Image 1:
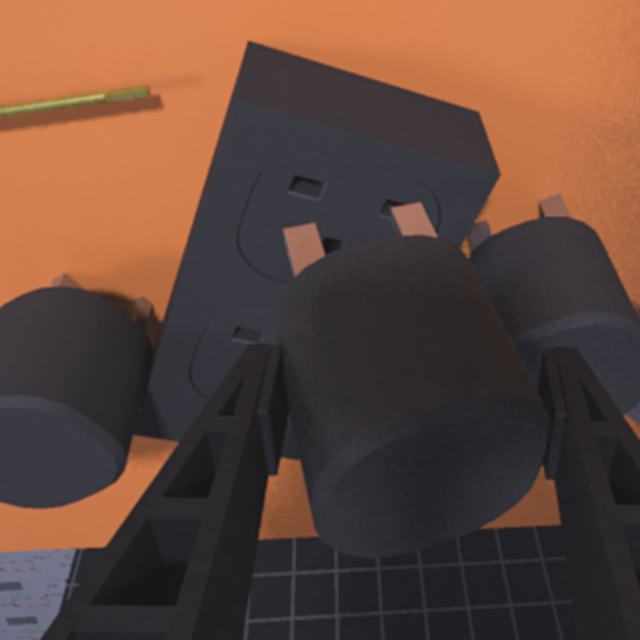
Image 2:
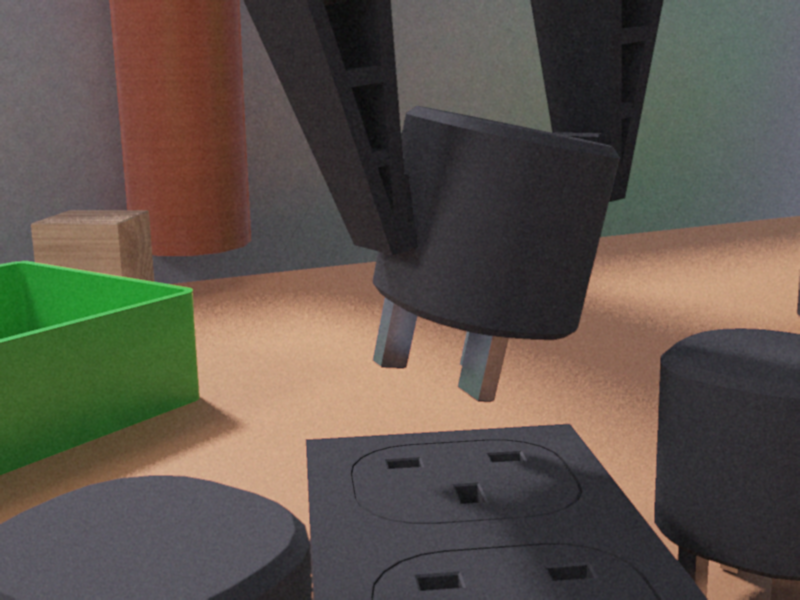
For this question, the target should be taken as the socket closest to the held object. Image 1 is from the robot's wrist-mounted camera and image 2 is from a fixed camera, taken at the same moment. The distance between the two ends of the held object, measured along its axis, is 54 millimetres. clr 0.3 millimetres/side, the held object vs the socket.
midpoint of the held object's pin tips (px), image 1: [354, 253]
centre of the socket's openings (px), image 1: [339, 230]
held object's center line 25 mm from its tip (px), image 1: [387, 347]
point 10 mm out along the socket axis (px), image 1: [340, 258]
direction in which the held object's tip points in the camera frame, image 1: [-0.29, -0.61, 0.74]
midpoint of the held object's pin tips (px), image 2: [455, 383]
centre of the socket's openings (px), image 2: [463, 477]
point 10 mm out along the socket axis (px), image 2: [463, 431]
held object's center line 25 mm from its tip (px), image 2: [481, 266]
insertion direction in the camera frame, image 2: [0.02, 0.97, 0.23]
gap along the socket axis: 17 mm
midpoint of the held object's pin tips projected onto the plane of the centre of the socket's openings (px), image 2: [456, 461]
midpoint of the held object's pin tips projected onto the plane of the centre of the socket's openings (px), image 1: [351, 203]
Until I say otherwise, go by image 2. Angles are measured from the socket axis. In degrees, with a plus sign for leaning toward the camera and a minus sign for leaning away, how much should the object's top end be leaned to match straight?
+2°
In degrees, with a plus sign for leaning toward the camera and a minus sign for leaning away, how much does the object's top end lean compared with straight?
-2°
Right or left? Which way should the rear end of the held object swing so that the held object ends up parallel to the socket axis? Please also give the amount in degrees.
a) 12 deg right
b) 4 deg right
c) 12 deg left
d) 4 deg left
c
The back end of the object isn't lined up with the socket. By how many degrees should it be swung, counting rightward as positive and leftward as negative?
-12°
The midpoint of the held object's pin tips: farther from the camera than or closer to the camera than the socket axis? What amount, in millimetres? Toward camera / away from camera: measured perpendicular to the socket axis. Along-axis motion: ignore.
8 mm farther
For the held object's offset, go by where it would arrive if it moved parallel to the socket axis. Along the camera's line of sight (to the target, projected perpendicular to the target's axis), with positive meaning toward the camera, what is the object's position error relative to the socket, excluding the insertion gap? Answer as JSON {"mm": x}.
{"mm": -8}
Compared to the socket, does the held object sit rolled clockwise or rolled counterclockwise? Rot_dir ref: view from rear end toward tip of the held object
counterclockwise
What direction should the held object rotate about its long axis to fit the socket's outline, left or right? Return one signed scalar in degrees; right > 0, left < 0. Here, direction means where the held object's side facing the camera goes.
-22
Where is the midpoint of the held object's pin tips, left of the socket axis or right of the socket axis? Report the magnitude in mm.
1 mm left
